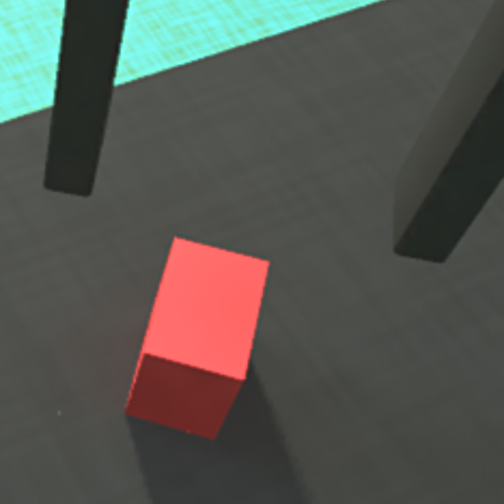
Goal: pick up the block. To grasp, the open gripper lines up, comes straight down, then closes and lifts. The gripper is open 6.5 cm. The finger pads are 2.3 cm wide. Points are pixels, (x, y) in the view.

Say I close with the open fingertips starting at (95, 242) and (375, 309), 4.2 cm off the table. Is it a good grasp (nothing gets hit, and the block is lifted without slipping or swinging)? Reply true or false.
false
